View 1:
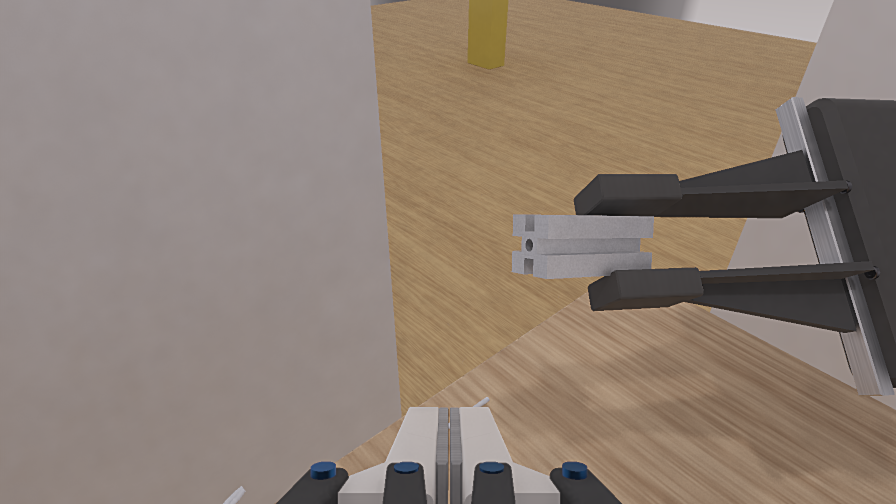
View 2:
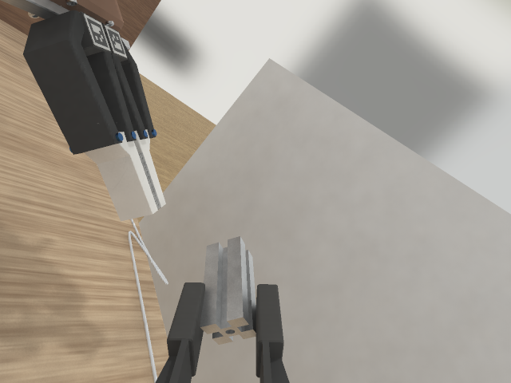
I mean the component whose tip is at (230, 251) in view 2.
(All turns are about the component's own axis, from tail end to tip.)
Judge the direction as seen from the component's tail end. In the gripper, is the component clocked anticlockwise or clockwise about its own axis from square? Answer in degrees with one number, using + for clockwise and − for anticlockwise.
-21.4
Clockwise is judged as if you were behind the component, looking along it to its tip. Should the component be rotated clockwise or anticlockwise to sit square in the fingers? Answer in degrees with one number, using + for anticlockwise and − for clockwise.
-21.4
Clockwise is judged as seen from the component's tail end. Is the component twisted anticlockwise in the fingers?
Yes
